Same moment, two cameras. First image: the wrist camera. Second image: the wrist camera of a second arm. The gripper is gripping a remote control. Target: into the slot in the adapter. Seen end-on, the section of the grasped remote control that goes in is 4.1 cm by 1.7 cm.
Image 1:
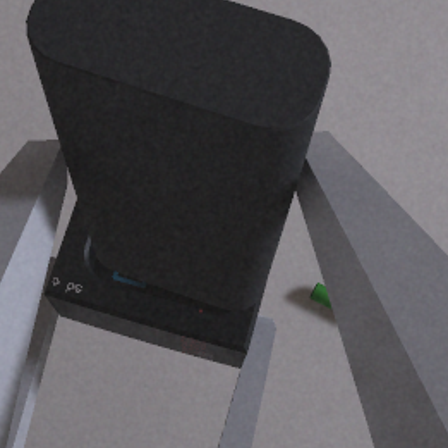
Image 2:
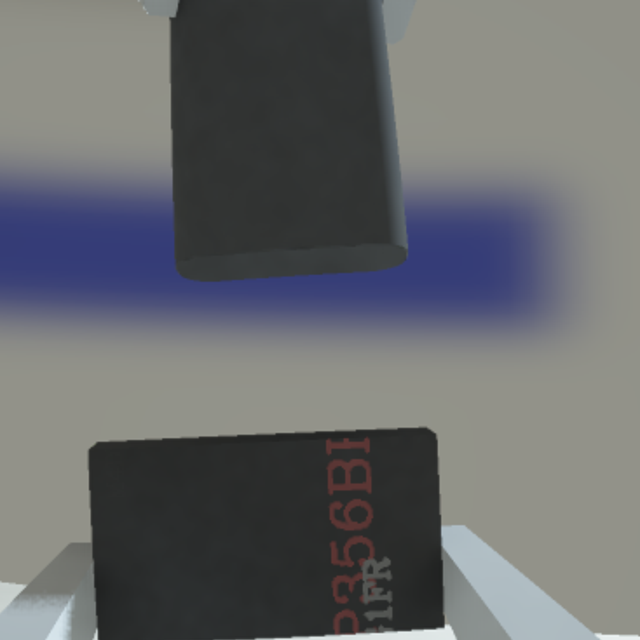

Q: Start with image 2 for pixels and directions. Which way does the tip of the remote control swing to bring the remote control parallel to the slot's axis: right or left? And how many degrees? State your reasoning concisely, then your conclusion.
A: Tip at (291, 263)
50 mm back along its center line: (276, 23)
If it were straight, that would be at (279, 17)
The difference has a component of 3.2 px left
At about 5.22 px/mm, that's 3.2 / 5.22 = 0.6 mm
Its tail end leans asin(0.6 / 50) = 1° that way, so its tip points right
=> left, 1°
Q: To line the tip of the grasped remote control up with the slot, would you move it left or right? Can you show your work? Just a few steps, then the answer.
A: Tip at (291, 263), slot at (269, 438)
Gap along the axis ≈ 30.5 mm
Pushed straight in, it lands at (300, 435)
Its miss has a component of 30.6 px right
Scale that way ≈ 5.71 px/mm
Offset = 30.6 / 5.71 = 5.4 mm
=> left
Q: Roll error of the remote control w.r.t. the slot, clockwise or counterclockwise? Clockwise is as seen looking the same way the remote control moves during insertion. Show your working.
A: Across its tip, its midline runs from (176, 272) to (407, 257)
Matched to the slot, that would run from (175, 270) to (406, 259)
So it's rolled about 4° clockwise
=> clockwise
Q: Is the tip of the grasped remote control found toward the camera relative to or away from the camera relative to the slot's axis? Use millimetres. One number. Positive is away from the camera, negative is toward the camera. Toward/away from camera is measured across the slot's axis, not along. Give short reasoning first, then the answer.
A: Image 2: tip at (291, 263), slot at (269, 438)
Image 1: tip at (180, 256), slot at (167, 262)
Let g be the gap along the axis, d the offset away from image 2's camera, and s the offset to the right in image 2
s ≈ 5.4 mm
In image 2 it looks 30.7 mm out along the axis: 1.0 g - 0.05 d = 30.7
In image 1 it looks 1.1 mm out along the axis: 0.24 g + 0.89 d - 0.38 s = 1.1
Solving: g = 30.5 mm, d = -4.7 mm
=> -4.7
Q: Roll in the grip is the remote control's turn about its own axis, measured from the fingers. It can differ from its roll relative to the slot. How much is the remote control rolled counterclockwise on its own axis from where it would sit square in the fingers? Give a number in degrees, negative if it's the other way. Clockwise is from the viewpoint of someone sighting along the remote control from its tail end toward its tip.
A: -22
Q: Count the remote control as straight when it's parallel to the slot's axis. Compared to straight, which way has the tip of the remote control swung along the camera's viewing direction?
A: Toward the camera
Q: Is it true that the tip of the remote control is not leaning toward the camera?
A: No
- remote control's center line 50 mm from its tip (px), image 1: (178, 174)
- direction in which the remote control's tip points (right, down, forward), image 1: [-0.01, 0.49, 0.87]
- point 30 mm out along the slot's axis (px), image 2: (262, 274)
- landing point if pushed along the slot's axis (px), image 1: (181, 285)
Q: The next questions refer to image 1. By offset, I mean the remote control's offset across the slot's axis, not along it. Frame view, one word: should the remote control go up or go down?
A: up
